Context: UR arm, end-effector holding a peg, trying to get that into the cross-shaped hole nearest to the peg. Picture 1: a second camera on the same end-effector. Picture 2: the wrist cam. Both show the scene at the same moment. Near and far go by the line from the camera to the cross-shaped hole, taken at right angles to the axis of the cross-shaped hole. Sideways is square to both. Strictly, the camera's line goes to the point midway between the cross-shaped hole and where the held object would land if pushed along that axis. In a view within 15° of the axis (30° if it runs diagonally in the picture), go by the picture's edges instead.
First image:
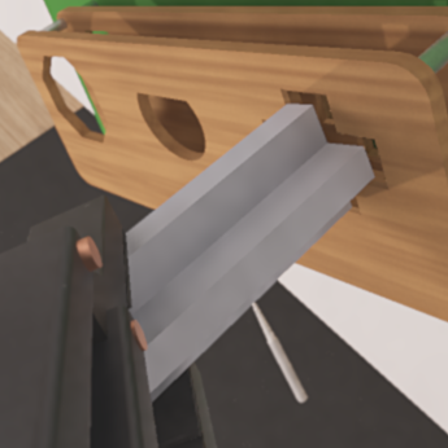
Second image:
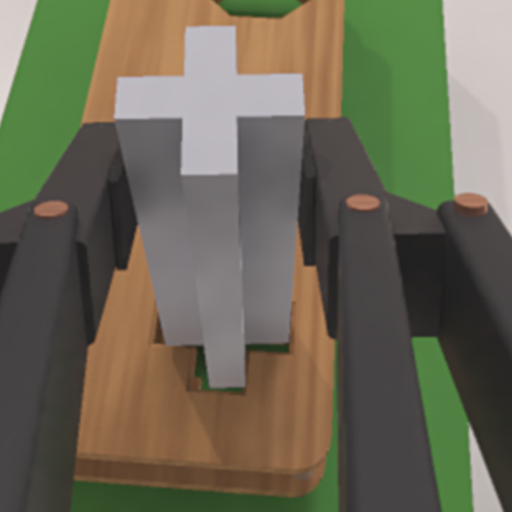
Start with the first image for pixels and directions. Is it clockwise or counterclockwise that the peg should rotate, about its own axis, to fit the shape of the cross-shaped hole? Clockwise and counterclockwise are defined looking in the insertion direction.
Clockwise

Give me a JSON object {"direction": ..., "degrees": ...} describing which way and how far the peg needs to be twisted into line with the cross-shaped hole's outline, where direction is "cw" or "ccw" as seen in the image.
{"direction": "cw", "degrees": 5.8}
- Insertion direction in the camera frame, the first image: [0.72, -0.53, 0.45]
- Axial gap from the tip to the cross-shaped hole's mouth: 3 mm
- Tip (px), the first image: [319, 156]
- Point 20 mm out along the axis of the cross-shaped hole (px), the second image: [220, 287]
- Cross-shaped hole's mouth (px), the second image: [223, 323]
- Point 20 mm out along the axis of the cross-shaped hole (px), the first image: [268, 198]

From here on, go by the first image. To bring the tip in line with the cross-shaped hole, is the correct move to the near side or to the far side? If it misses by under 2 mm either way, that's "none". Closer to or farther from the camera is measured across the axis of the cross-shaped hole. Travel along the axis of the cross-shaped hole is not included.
Far side
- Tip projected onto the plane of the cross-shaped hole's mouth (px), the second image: [227, 333]
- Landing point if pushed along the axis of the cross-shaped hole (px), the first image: [327, 149]

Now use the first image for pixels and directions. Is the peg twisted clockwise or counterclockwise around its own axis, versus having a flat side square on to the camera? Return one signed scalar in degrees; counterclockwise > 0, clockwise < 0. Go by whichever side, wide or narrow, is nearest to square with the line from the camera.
-34.2
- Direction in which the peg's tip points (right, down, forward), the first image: [0.72, -0.53, 0.45]
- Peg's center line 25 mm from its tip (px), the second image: [223, 281]
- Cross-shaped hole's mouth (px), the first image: [320, 152]
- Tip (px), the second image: [227, 328]
